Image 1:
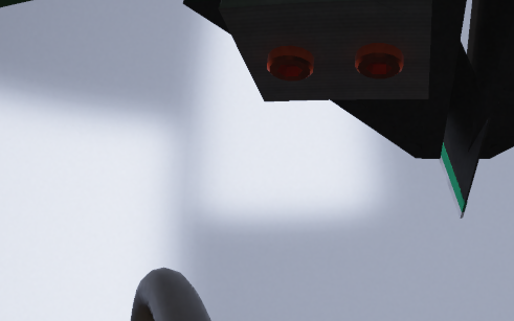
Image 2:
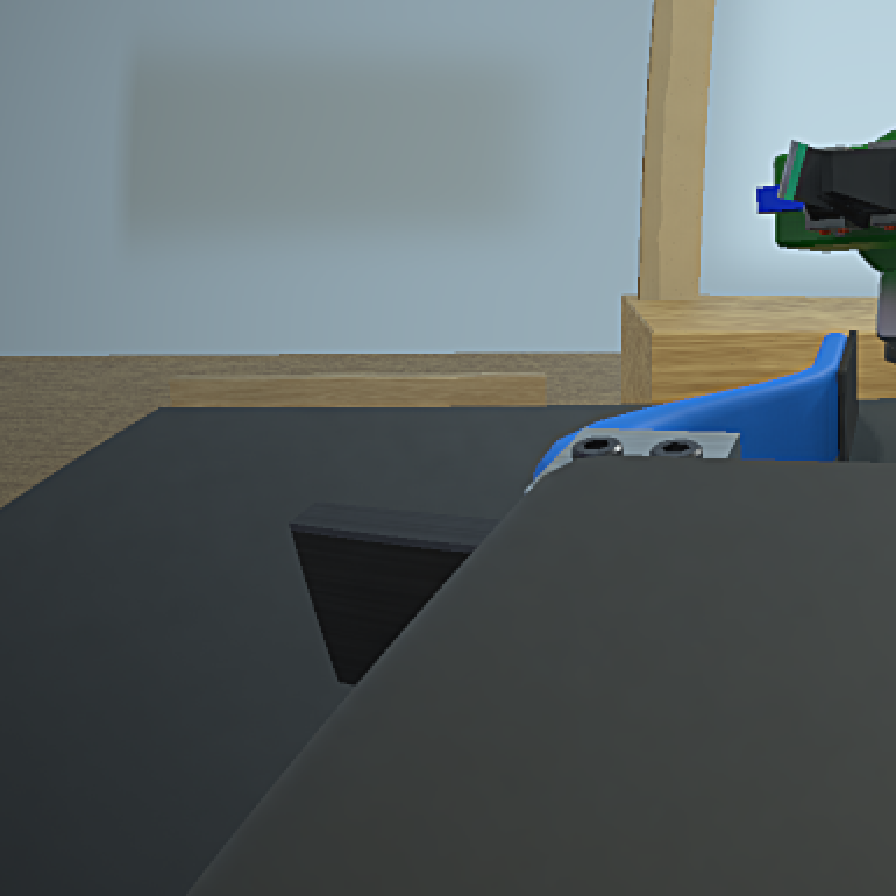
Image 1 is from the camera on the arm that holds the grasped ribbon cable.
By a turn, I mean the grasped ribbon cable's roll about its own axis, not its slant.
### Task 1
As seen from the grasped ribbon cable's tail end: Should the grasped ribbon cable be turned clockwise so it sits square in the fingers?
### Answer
yes
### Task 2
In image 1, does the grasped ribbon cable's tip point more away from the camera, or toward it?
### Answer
away
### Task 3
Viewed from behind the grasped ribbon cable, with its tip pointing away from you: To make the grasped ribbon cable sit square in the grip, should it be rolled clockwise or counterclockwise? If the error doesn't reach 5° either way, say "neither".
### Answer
clockwise
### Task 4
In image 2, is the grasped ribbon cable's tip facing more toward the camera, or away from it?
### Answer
toward
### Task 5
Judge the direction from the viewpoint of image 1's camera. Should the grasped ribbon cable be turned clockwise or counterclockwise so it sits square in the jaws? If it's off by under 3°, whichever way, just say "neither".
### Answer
clockwise
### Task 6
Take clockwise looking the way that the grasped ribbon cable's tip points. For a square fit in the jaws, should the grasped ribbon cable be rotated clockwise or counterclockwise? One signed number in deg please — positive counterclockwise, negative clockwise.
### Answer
-18
